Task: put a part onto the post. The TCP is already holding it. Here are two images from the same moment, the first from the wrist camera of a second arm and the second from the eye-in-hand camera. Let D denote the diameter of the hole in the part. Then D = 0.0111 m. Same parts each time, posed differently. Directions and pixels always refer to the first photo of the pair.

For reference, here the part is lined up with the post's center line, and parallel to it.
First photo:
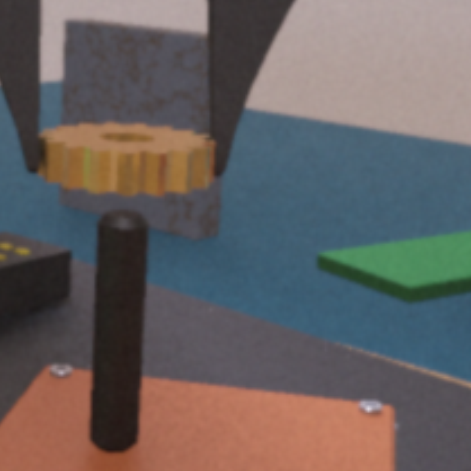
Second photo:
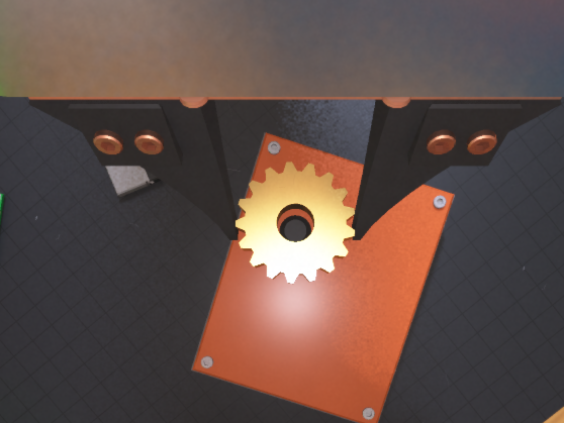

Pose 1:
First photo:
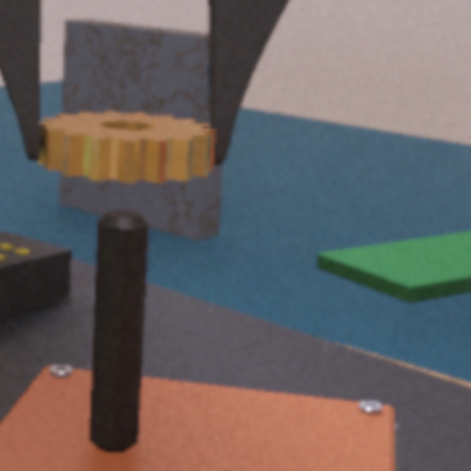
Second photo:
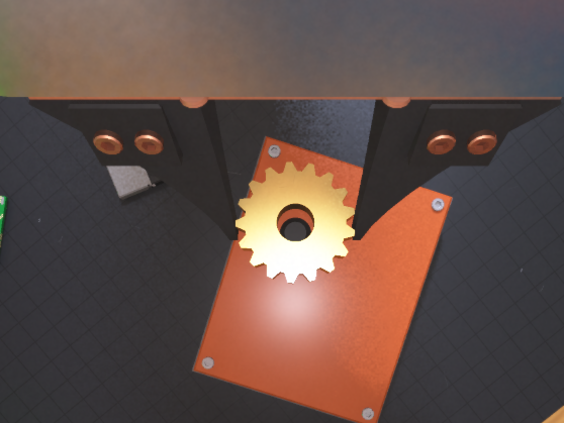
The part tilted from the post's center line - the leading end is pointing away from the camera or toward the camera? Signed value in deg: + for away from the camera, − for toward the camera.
0

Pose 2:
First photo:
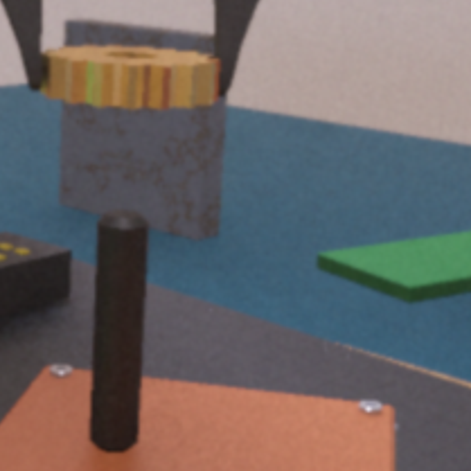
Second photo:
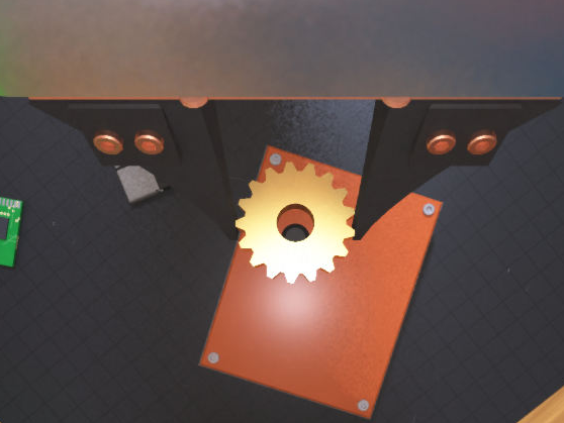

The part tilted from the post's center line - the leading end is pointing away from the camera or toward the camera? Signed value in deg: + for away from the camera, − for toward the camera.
0

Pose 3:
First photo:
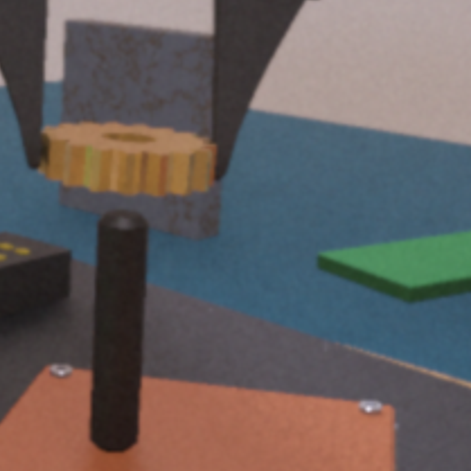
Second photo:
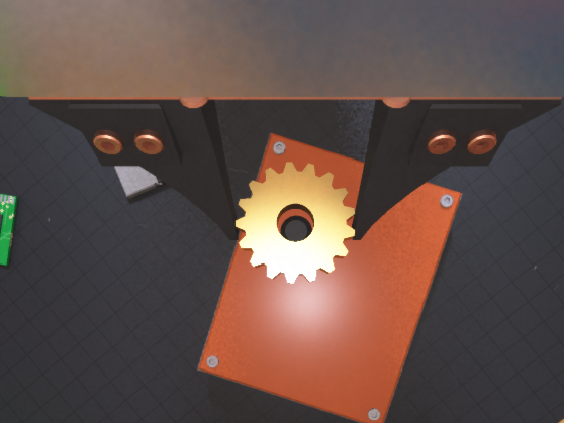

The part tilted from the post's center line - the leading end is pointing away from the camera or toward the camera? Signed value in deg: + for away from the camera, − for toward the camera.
0
